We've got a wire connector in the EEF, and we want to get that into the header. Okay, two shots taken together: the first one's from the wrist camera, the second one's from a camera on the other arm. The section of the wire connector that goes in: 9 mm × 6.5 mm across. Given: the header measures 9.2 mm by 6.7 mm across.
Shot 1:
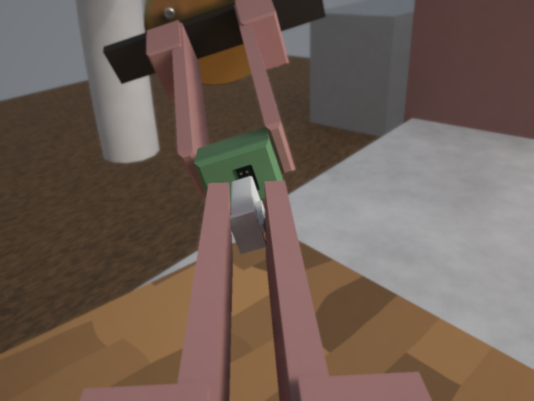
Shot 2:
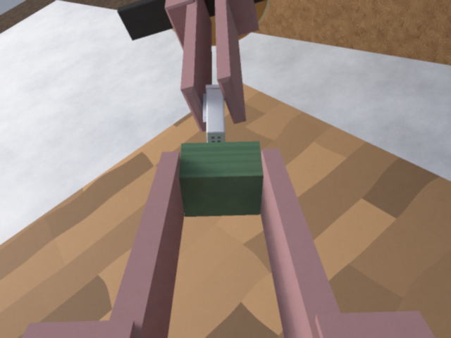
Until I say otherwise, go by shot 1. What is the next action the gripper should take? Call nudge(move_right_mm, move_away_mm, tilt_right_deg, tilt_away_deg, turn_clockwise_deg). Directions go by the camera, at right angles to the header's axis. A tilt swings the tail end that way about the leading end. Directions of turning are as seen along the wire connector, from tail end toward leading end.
nudge(0.1, 0.0, 0, 0, 0)
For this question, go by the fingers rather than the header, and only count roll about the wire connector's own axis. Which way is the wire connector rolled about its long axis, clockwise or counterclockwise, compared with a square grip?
counterclockwise
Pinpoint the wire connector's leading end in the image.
[246, 191]
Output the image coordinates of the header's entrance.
[246, 180]
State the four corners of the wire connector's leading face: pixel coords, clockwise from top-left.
[230, 181], [251, 175], [260, 201], [240, 207]
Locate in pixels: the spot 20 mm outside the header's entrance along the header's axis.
[246, 206]
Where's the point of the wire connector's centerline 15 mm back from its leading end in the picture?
[246, 213]
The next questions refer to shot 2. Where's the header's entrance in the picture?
[216, 161]
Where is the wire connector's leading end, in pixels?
[216, 141]
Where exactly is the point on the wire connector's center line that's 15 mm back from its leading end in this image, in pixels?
[215, 114]
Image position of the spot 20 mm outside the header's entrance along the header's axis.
[215, 121]
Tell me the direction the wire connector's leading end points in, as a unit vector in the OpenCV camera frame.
[0.03, 0.74, -0.67]
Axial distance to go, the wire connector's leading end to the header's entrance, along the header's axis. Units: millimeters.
9.3 mm
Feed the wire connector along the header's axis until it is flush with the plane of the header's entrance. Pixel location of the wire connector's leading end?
[216, 160]
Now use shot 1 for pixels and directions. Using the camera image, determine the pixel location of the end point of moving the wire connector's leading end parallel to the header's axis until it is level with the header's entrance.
[245, 180]
